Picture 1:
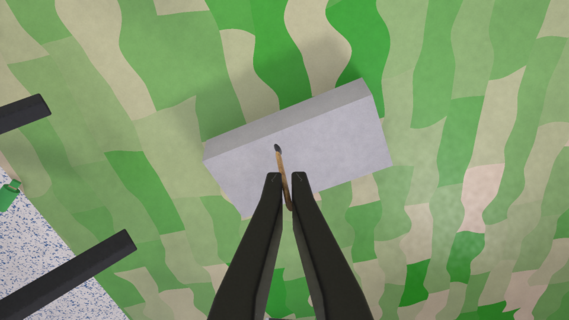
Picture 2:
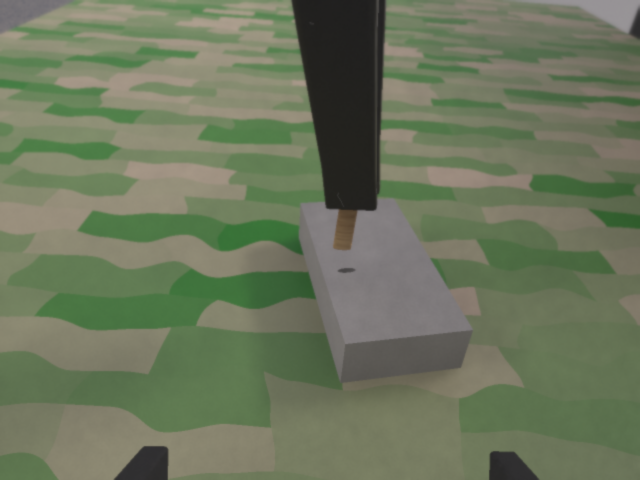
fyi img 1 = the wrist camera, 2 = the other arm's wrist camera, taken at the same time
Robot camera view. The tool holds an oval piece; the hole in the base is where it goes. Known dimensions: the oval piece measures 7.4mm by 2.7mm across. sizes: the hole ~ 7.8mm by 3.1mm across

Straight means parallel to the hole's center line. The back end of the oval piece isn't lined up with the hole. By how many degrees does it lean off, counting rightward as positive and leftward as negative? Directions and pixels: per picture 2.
+3°
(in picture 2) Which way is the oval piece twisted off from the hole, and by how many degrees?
Clockwise, 8°
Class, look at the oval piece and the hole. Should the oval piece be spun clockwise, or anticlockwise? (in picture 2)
anticlockwise
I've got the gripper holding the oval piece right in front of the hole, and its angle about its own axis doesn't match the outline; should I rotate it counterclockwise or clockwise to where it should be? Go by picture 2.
Rotate it 8° counterclockwise.
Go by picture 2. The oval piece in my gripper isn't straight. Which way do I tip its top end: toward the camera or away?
Toward the camera.
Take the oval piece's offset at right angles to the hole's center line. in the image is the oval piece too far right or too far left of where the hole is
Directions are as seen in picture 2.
too far left
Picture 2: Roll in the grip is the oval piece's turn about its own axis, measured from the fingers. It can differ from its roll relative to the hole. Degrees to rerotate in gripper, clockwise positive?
+14°
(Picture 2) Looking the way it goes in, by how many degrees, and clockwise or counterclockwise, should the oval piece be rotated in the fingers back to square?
It should be rotated 14° clockwise back to square.
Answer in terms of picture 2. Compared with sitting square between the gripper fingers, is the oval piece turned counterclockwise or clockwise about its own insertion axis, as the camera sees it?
Counterclockwise
